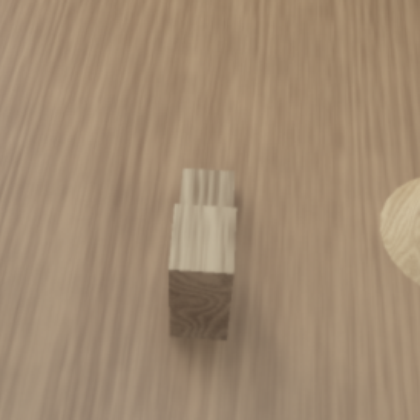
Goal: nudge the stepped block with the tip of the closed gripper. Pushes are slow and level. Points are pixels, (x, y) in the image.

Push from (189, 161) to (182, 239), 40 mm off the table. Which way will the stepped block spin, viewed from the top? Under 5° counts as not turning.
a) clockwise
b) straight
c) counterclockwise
c
